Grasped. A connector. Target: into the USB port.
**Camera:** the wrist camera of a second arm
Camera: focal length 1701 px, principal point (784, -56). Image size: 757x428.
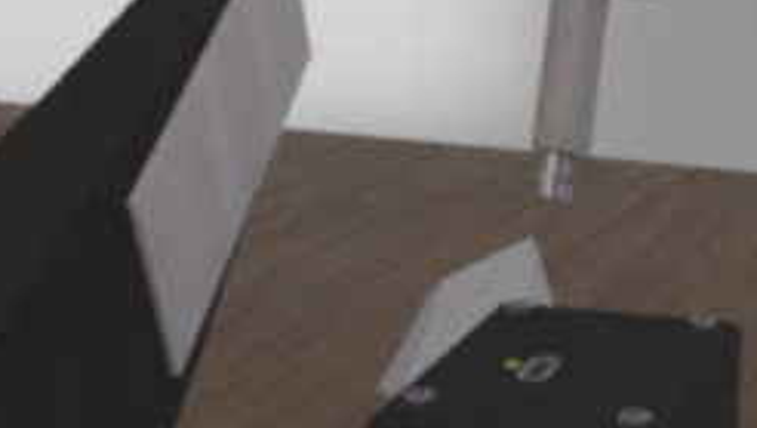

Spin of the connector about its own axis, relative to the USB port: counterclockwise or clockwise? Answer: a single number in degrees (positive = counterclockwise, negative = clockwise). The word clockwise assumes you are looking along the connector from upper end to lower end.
-8

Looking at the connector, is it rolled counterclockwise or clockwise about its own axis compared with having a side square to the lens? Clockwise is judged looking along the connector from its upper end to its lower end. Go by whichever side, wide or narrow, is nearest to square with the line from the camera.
Clockwise

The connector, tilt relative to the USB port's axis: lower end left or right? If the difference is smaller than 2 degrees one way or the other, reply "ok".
Left

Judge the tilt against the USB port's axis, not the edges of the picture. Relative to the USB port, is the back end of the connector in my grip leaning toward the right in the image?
Yes

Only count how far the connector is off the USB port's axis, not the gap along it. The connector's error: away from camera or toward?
Toward the camera.

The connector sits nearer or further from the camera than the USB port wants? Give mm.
Nearer, 2.3 mm.

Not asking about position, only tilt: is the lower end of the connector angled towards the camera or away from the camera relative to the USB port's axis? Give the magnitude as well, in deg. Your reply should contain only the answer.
Towards, 18 degrees

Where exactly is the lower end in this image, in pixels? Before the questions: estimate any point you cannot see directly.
(554, 200)

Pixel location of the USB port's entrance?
(538, 368)

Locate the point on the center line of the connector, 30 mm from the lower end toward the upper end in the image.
(579, 4)

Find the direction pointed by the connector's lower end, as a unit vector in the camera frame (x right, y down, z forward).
[-0.10, 0.97, -0.24]

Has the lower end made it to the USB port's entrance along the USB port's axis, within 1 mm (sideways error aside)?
No

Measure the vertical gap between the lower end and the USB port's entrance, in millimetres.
26.4 mm

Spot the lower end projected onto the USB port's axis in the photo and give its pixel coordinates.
(542, 197)

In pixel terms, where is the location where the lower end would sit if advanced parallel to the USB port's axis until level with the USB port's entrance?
(549, 373)
